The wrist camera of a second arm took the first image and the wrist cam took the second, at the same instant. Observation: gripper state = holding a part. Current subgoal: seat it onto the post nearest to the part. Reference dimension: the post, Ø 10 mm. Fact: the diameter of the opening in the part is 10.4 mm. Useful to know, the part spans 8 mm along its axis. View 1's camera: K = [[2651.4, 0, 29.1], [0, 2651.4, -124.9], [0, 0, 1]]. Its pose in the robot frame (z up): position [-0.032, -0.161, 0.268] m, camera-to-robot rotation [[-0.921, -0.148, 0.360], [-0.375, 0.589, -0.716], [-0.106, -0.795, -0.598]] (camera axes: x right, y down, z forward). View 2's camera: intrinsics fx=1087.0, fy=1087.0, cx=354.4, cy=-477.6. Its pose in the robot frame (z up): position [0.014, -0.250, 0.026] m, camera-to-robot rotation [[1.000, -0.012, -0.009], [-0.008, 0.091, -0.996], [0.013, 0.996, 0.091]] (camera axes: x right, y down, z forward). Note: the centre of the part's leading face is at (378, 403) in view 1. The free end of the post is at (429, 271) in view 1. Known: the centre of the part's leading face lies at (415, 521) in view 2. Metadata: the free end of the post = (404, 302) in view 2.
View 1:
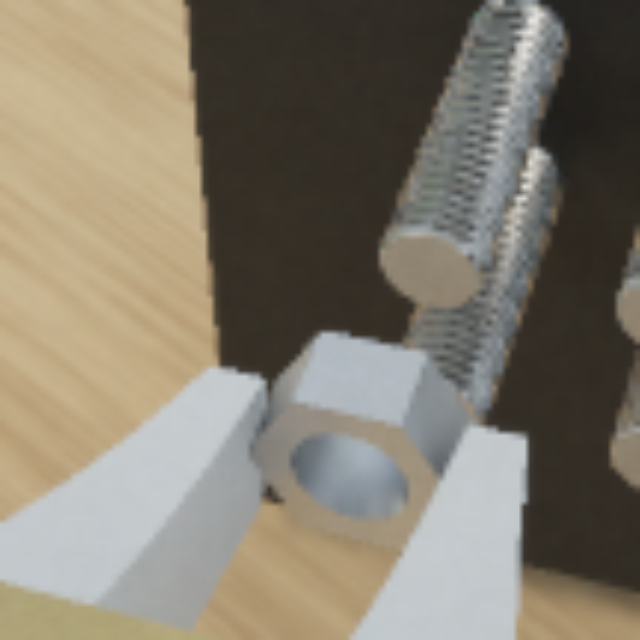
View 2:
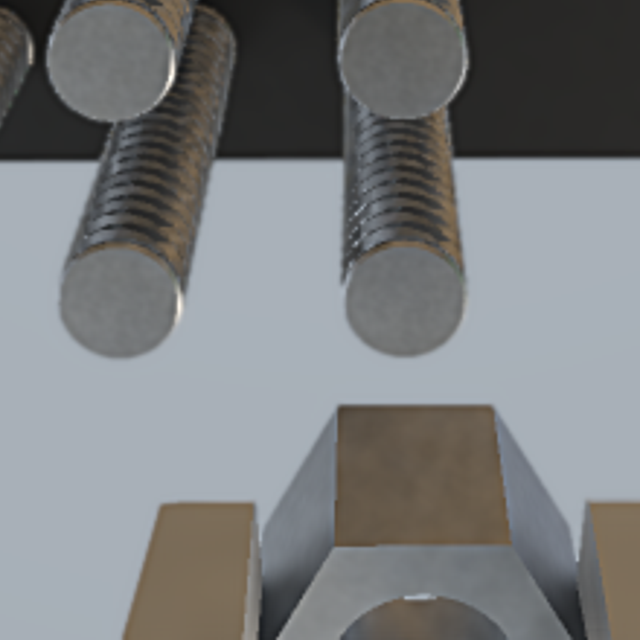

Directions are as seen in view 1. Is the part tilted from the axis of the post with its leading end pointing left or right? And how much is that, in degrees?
0°
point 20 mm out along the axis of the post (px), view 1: (367, 433)
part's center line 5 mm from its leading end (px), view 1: (361, 446)
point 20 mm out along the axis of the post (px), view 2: (417, 583)
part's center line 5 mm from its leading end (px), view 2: (420, 611)
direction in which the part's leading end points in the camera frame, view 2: [0.01, -0.09, 1.00]
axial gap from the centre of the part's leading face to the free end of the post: 16 mm
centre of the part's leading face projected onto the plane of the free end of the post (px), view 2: (405, 302)
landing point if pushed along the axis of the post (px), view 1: (429, 271)
